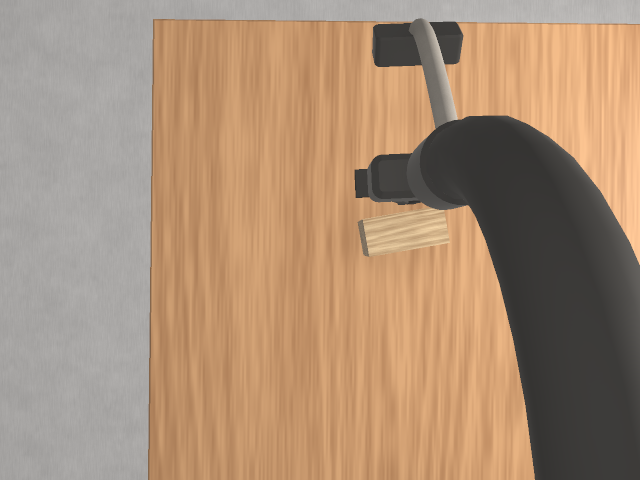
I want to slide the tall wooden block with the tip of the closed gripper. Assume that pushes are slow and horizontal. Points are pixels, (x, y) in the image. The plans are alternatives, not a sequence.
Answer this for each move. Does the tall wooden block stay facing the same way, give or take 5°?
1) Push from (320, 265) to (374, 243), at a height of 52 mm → Yes.
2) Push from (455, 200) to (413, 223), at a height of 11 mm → Yes.
